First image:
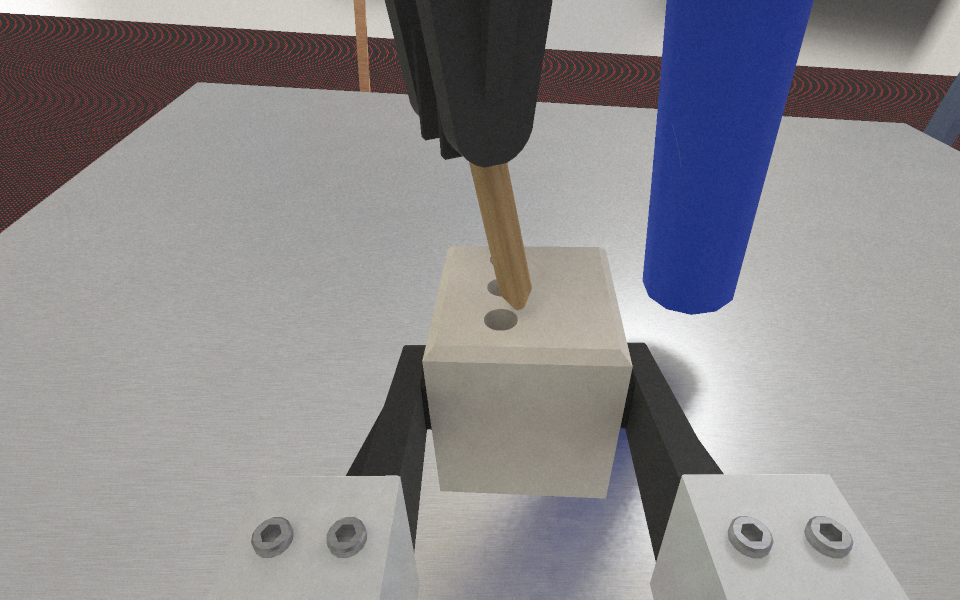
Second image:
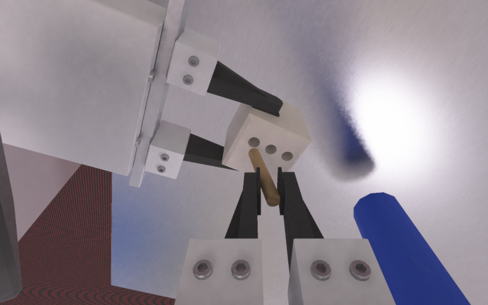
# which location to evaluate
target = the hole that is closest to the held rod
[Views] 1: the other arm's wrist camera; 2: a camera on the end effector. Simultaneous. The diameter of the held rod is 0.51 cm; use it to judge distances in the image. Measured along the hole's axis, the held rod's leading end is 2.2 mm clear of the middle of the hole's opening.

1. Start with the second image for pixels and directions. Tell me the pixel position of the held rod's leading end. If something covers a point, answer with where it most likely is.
[252, 150]

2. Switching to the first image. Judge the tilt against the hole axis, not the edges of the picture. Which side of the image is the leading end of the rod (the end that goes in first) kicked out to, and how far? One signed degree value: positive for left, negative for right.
-11°

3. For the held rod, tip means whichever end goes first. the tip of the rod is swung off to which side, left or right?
right

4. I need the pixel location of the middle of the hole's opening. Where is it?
[500, 319]

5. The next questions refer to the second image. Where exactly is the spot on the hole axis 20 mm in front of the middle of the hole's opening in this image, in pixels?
[254, 168]

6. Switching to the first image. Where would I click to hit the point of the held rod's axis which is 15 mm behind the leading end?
[500, 220]

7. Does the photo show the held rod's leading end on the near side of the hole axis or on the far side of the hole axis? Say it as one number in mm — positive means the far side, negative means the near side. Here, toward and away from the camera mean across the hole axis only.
1

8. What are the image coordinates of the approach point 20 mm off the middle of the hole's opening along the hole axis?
[499, 208]

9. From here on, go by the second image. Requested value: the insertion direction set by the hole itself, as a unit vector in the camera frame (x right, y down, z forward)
[0.03, -0.57, 0.82]

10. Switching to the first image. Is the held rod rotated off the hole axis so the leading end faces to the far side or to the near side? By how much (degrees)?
near side, 7 deg

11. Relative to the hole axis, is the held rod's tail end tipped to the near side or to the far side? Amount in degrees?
far side, 7 deg

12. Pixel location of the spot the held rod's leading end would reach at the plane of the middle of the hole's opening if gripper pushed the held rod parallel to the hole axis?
[519, 317]

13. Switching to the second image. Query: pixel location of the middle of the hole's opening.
[254, 142]

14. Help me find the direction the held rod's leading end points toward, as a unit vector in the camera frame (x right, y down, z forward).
[-0.16, -0.45, 0.88]

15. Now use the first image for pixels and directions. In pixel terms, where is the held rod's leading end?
[519, 306]

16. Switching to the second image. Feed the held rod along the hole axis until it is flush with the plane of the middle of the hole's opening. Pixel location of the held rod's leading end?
[252, 147]

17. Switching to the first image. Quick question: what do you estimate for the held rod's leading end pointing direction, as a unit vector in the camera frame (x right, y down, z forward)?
[0.22, 0.85, 0.49]

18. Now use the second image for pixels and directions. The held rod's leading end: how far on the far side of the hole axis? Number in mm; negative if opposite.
3

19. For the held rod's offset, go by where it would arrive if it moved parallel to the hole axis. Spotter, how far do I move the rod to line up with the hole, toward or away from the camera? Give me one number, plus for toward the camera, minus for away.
+3 mm

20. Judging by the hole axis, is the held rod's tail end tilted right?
yes

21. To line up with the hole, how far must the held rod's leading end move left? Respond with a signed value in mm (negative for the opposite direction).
-1

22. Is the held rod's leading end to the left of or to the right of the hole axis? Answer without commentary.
left
